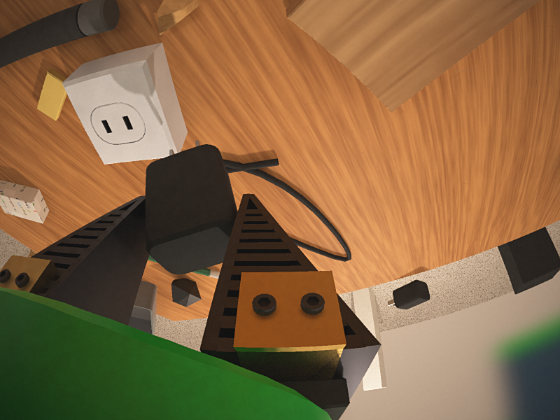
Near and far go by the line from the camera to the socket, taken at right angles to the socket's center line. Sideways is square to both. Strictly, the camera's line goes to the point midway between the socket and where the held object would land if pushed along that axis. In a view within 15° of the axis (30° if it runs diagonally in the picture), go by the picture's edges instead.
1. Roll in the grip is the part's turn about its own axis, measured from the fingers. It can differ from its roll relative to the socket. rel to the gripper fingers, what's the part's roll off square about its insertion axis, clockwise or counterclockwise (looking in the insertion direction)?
counterclockwise
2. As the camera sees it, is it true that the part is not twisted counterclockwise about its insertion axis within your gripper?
No
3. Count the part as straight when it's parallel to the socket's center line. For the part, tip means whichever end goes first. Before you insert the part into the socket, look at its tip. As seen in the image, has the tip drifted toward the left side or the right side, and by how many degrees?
The left side, 13 degrees
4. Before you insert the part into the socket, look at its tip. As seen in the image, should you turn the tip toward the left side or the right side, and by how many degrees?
The right side, 13 degrees
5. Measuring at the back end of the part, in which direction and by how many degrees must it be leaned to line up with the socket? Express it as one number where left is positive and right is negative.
+13°
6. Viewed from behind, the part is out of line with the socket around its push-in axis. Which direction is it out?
Counterclockwise
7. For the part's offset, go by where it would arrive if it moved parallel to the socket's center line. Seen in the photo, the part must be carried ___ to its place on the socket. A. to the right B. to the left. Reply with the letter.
B
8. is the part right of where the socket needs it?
yes
